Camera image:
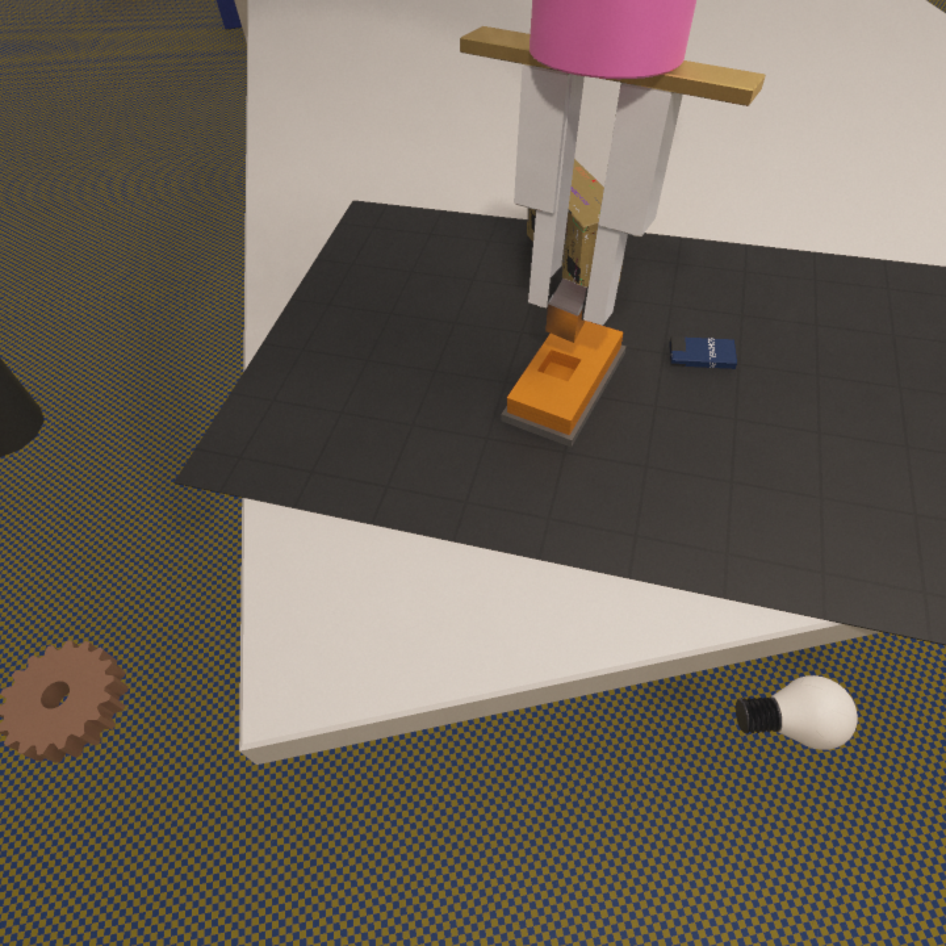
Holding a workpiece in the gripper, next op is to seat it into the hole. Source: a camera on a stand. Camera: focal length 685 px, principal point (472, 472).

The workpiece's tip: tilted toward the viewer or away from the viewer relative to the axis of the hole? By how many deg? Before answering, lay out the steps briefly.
Tip at (566, 325)
30 mm back along its center line: (569, 296)
If it were straight, that would be at (569, 281)
The difference has a component of 12.4 px toward the viewer
At about 1.25 px/mm, that's 12.4 / 1.25 = 9.9 mm
Its top leans asin(9.9 / 30) = 19° that way, so its tip points away from the viewer
Answer: Away, 19°
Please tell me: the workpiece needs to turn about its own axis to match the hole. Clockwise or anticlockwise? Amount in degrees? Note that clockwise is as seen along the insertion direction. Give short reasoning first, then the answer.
Across its tip, its midline runs from (553, 320) to (579, 330)
Matched to the hole, that would run from (553, 320) to (579, 330)
So it's rolled about 0°
Answer: 0°
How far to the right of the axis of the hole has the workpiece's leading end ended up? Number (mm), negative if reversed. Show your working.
Tip at (566, 325), hole at (559, 365)
Gap along the axis ≈ 24.0 mm
Pushed straight in, it lands at (563, 356)
Its miss has a component of 3.9 px to the right
Scale that way ≈ 1.72 px/mm
Offset = 3.9 / 1.72 = 2.3 mm
Answer: 2.3
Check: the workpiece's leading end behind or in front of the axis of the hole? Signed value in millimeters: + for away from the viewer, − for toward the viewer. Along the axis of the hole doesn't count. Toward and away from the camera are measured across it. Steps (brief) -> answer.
Tip at (566, 325), hole at (559, 365)
Gap along the axis ≈ 24.0 mm
Pushed straight in, it lands at (563, 356)
Its miss has a component of 9.1 px away from the viewer
Scale that way ≈ 1.22 px/mm
Offset = 9.1 / 1.22 = 7.5 mm
Answer: 7.5
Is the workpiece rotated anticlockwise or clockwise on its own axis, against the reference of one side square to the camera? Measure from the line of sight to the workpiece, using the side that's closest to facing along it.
Clockwise
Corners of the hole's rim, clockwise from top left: (551, 349), (581, 359), (568, 381), (536, 370)
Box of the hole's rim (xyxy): [536, 349, 581, 381]
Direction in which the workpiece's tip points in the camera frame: [0.07, 0.29, 0.96]
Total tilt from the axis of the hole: 19°
